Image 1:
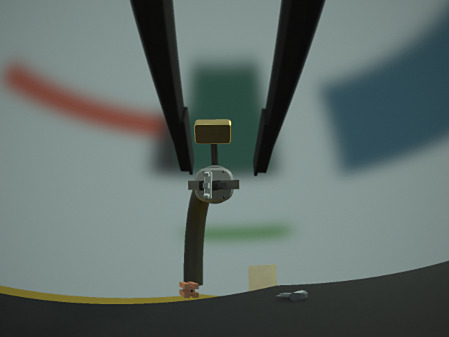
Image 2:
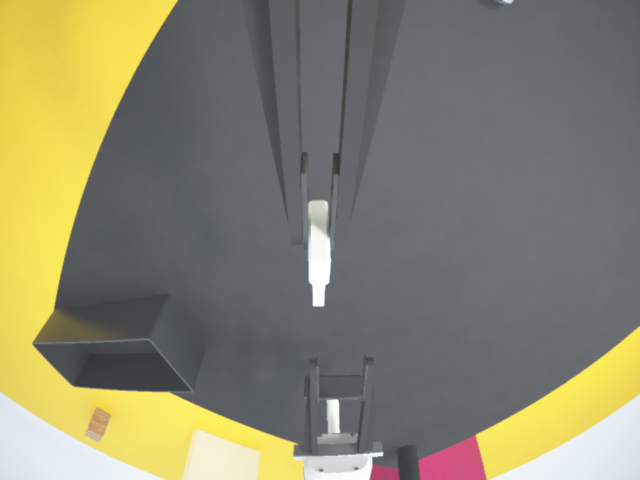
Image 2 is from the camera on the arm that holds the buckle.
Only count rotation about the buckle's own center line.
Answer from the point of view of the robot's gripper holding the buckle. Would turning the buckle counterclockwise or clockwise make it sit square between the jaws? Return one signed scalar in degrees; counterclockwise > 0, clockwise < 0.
-2
